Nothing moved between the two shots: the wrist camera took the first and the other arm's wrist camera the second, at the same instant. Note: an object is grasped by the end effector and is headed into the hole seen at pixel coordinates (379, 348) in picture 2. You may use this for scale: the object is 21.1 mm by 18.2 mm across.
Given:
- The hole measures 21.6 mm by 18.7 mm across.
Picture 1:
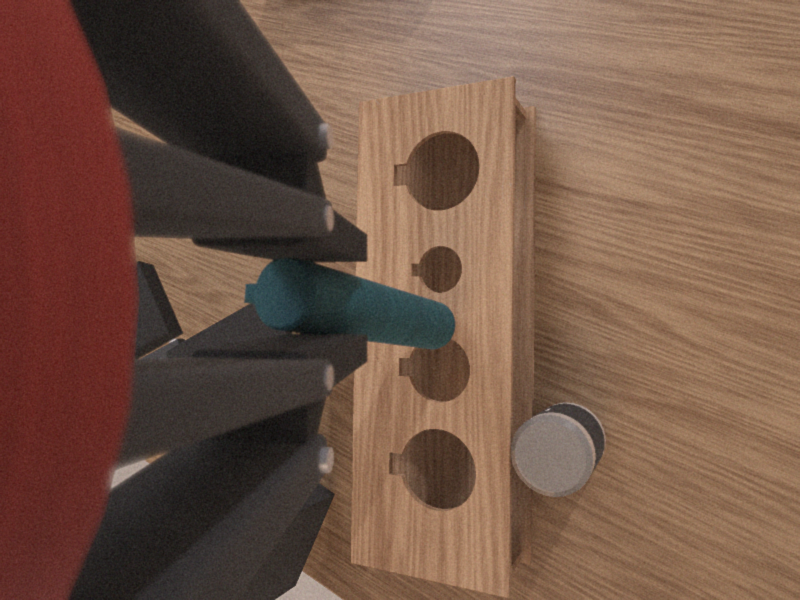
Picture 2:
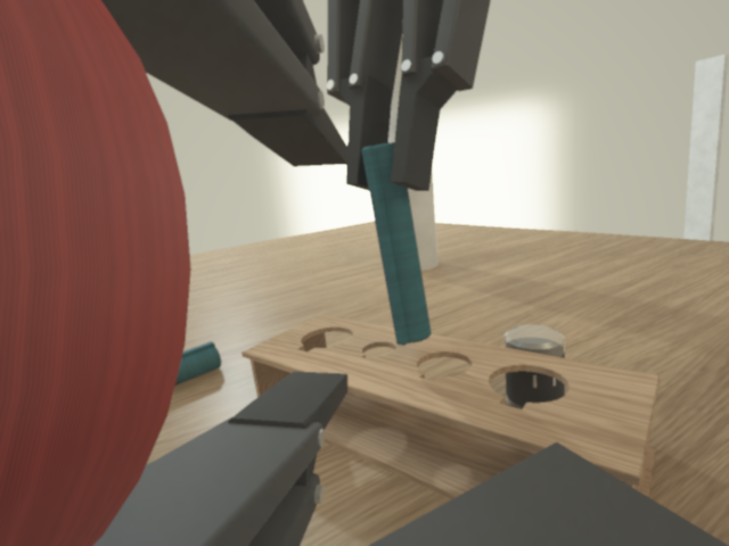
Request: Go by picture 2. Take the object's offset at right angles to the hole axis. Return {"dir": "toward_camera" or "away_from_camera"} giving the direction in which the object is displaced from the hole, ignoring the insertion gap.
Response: {"dir": "toward_camera"}

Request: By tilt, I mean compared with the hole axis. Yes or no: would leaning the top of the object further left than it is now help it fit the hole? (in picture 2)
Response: no

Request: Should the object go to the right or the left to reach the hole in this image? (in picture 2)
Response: The left

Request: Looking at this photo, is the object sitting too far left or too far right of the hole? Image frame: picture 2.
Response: It's sitting too far right.

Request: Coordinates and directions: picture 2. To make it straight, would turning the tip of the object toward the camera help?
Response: No

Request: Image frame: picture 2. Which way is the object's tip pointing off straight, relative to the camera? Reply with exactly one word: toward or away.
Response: toward

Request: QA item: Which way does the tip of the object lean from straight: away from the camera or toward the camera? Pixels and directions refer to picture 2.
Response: The tip leans 2.6° toward the camera.
